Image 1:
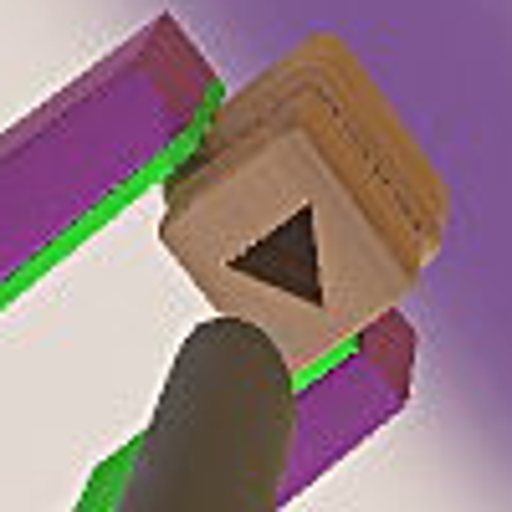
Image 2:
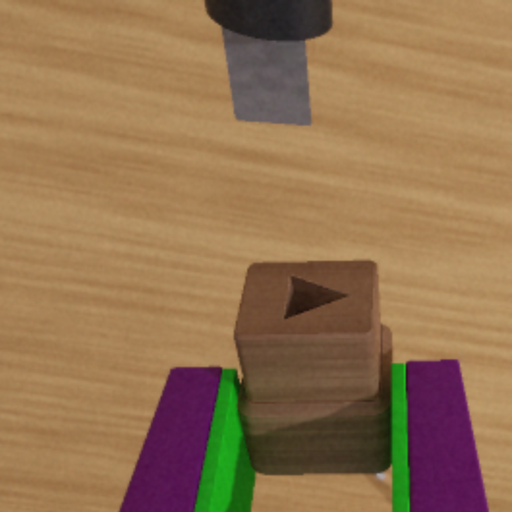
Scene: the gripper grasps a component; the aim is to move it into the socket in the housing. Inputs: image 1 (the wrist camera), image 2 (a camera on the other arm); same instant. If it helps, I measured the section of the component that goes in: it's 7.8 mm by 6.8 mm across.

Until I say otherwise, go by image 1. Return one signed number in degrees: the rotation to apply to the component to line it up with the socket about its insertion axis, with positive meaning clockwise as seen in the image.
-38
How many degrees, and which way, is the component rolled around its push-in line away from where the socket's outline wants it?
38° clockwise.
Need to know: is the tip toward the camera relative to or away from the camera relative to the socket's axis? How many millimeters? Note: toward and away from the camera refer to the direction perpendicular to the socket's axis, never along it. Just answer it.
toward, 0.5 mm
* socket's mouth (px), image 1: [286, 259]
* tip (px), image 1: [249, 353]
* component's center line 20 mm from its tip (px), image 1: [208, 479]
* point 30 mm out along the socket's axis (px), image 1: [238, 400]
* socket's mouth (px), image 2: [308, 295]
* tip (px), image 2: [278, 112]
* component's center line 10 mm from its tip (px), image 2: [267, 8]
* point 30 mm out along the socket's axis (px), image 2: [274, 37]
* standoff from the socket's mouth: 22.7 mm
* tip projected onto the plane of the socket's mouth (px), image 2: [303, 294]
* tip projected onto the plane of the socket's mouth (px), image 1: [284, 251]
